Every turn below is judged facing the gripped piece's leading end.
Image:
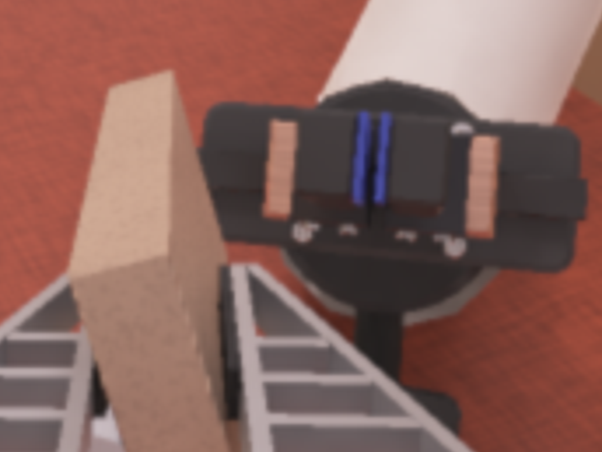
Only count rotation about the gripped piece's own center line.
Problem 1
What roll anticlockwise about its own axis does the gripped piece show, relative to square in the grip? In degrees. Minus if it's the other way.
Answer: -17
